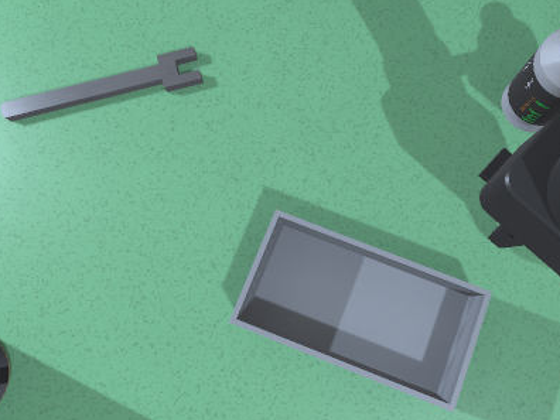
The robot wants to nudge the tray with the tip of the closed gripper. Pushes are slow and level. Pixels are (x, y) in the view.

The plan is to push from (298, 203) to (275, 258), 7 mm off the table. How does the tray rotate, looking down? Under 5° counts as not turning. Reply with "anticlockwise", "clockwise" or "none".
anticlockwise
